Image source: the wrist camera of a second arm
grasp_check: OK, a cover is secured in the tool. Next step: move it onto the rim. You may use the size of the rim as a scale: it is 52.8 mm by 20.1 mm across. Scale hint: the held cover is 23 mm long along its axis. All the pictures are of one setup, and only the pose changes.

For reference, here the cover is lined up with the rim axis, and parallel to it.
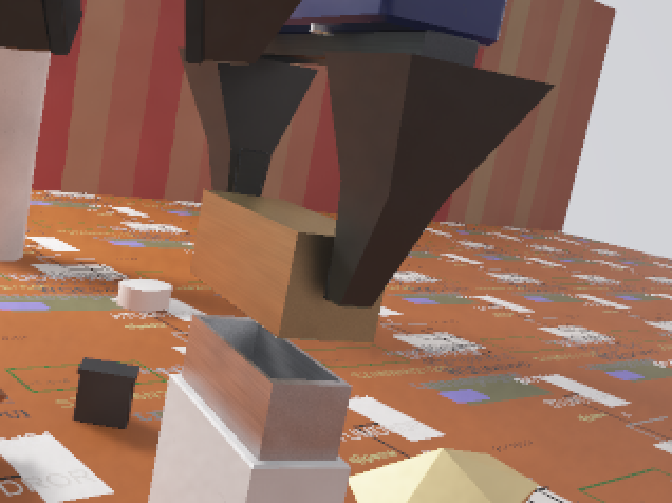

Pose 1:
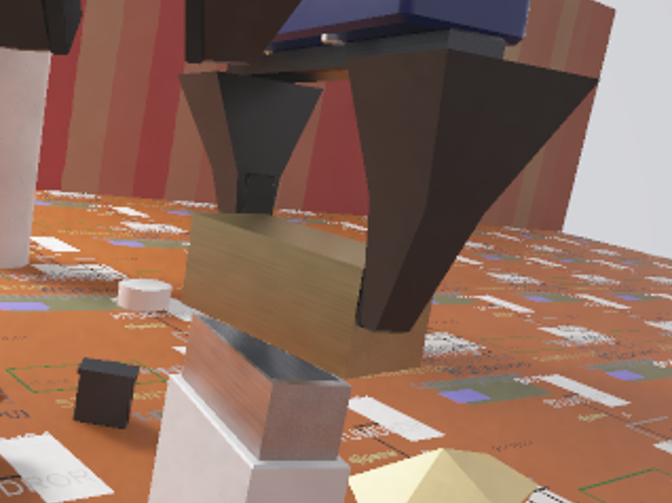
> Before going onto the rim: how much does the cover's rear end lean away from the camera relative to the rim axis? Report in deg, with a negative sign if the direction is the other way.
-1
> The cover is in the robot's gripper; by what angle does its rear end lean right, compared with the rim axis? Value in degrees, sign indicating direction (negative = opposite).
-2
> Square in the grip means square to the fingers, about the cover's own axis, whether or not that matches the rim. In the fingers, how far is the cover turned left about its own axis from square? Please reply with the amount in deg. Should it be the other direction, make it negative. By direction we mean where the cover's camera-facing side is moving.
-17
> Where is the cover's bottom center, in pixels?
[292, 333]
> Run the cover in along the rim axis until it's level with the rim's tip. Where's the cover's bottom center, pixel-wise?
[286, 364]
